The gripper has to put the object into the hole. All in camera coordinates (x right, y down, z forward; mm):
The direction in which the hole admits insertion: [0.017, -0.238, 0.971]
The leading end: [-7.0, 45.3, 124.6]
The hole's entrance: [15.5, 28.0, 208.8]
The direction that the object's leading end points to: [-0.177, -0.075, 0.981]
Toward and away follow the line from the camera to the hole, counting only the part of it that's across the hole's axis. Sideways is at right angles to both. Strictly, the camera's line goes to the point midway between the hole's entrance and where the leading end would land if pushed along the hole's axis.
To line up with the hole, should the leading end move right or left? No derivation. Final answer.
right

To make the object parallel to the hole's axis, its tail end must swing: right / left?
left

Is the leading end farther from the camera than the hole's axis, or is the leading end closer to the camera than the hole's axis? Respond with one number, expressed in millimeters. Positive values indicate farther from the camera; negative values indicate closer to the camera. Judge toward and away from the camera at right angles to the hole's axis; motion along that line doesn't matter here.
-3.6

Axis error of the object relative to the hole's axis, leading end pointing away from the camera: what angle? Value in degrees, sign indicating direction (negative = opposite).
+9.2
